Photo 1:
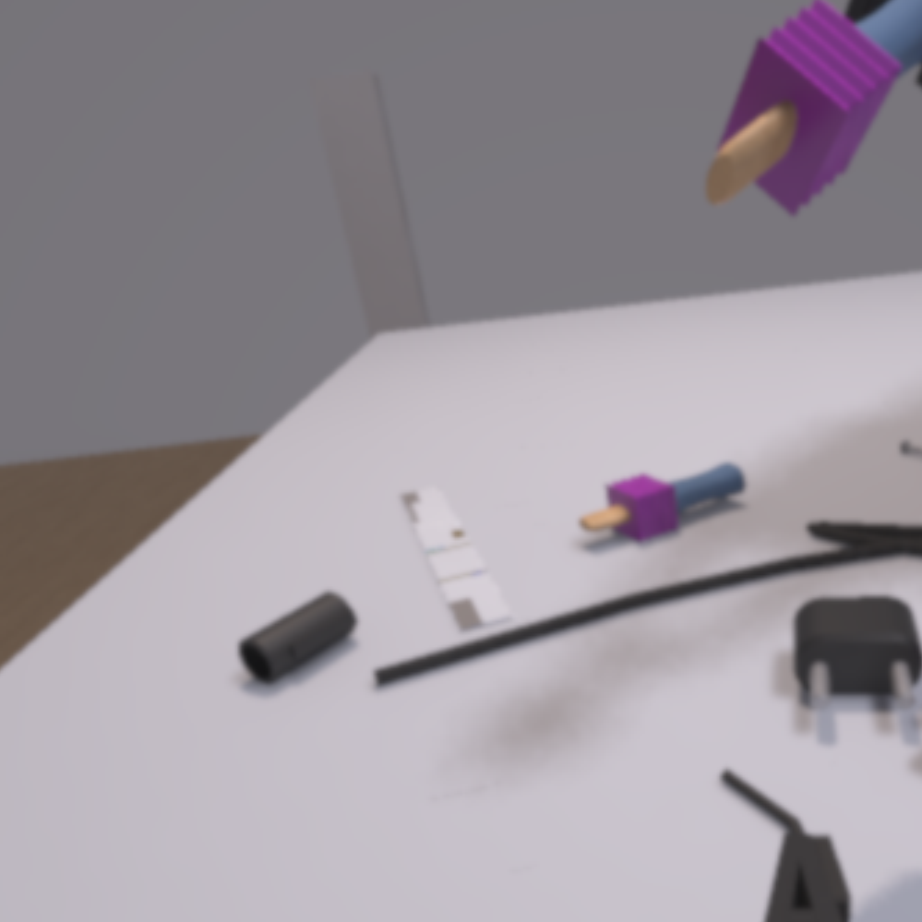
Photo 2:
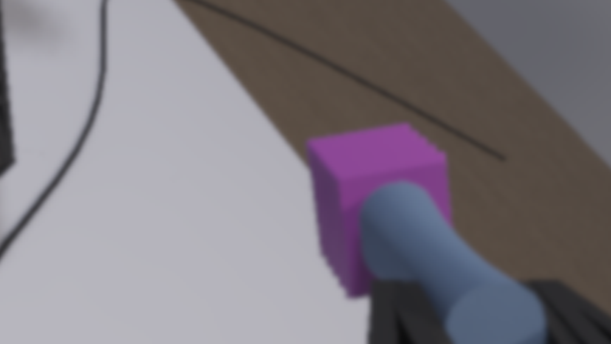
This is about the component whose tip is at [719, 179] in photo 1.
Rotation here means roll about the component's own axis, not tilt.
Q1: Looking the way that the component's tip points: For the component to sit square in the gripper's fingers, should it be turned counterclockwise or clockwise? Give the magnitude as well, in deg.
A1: clockwise, 8.9°
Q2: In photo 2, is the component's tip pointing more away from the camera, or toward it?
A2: away
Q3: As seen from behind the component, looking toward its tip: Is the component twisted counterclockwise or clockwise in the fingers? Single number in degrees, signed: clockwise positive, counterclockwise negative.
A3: -8.9
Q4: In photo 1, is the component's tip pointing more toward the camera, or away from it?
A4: toward
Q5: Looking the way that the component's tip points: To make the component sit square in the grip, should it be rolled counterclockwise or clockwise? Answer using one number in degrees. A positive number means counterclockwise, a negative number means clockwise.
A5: -8.9
